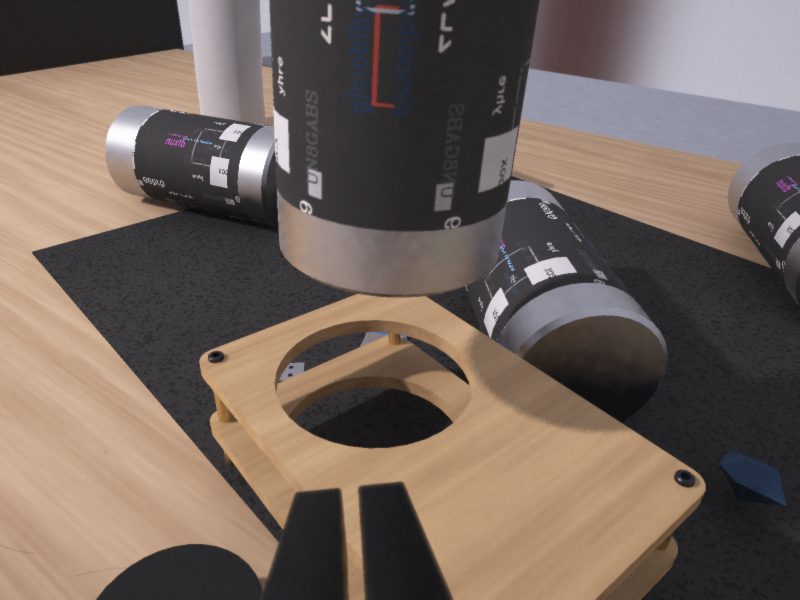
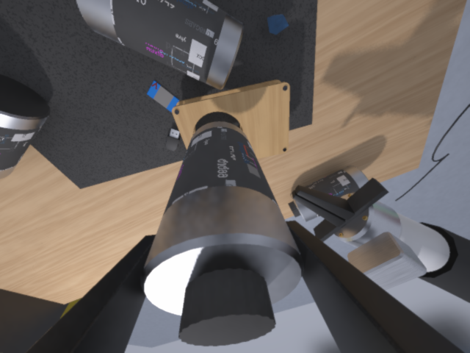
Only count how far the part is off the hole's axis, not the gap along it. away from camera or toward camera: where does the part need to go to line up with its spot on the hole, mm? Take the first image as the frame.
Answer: toward camera, 1.5 mm
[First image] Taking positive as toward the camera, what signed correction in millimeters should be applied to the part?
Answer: +1.5 mm
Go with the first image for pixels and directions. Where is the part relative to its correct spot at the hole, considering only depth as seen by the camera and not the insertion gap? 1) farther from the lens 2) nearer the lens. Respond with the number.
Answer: 1
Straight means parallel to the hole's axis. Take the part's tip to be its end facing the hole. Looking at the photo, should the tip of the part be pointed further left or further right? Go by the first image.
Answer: It should be pointed further right.
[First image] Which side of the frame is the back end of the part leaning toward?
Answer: Right
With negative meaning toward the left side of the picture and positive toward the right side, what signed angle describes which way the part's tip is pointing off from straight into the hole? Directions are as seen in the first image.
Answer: -1.7°
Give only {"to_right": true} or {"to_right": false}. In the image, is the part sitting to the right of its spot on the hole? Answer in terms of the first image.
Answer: {"to_right": true}
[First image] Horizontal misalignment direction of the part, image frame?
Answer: right
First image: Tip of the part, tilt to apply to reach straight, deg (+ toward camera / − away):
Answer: -1.8°
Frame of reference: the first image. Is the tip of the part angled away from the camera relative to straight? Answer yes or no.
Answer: no
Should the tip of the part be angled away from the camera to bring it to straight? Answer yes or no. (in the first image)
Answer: yes
